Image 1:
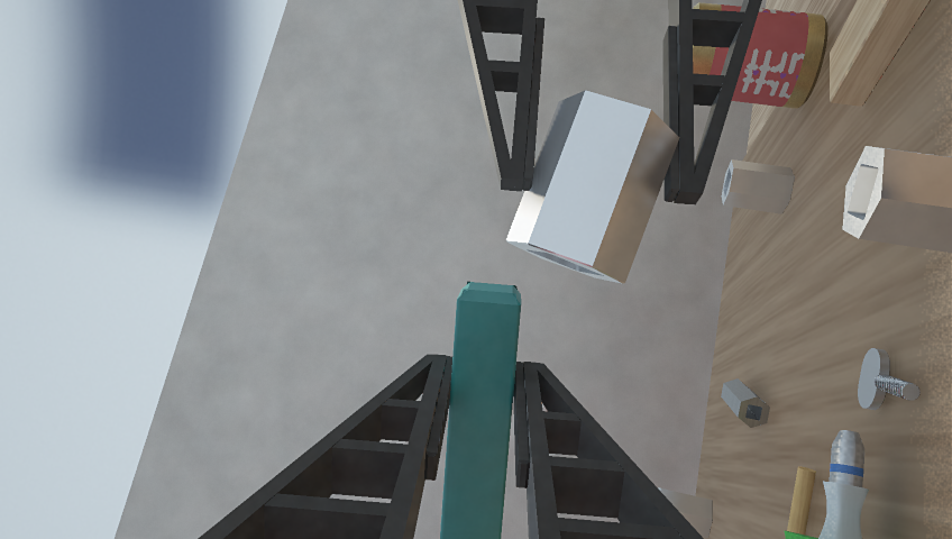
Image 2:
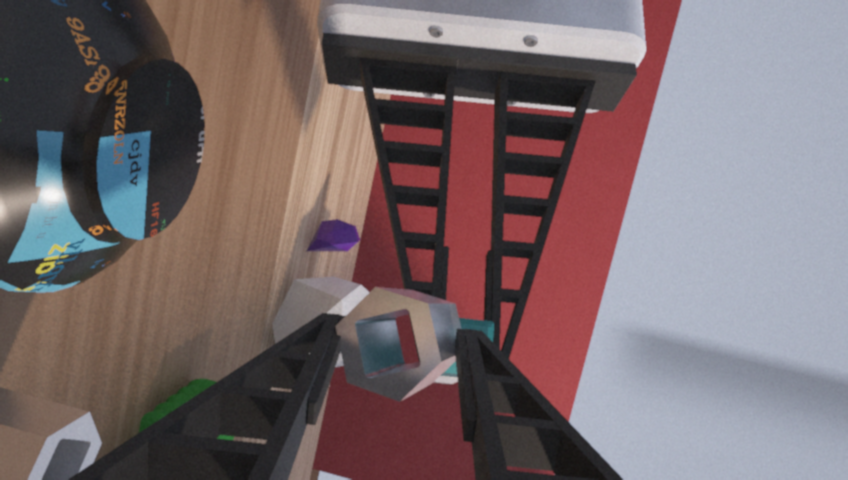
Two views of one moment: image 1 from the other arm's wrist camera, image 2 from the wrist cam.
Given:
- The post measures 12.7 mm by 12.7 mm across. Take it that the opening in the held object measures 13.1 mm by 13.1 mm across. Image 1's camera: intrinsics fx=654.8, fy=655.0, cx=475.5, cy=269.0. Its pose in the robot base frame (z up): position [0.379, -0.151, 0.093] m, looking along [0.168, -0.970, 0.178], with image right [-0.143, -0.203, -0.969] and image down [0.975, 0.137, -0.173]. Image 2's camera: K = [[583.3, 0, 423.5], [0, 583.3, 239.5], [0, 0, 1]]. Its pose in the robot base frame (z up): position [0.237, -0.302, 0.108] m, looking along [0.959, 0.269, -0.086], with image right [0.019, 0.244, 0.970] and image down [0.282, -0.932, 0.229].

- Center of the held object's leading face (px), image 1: (563, 262)
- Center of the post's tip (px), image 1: (490, 287)
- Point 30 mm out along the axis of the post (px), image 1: (502, 137)
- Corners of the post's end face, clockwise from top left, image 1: (467, 280), (516, 285), (516, 294), (463, 289)
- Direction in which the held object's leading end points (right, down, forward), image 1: [-0.35, 0.93, -0.02]
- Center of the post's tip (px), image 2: (471, 340)
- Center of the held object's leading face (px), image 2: (422, 335)
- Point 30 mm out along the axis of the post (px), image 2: (488, 327)
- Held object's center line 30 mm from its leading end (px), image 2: (388, 343)
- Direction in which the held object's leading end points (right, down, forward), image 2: [0.24, 0.10, 0.96]
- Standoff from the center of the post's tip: 6.2 mm
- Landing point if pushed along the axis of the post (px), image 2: (421, 338)
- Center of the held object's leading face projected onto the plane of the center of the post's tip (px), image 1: (561, 292)
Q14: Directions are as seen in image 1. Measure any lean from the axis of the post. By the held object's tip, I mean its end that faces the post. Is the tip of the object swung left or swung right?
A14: It's swung left.
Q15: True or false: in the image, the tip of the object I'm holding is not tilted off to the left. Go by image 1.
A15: False
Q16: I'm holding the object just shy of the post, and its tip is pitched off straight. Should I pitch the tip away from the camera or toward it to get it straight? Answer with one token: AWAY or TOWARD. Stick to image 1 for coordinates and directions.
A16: AWAY
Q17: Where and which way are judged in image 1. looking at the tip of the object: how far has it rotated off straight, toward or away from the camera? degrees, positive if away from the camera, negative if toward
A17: -12°
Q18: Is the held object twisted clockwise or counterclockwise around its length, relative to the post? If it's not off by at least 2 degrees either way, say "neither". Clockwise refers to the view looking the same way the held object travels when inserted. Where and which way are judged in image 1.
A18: Counterclockwise
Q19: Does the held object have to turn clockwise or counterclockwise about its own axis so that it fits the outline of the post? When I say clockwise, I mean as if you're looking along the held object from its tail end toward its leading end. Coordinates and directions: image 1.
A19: Clockwise
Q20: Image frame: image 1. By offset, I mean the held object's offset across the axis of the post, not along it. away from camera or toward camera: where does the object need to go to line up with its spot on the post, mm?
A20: toward camera, 1.3 mm
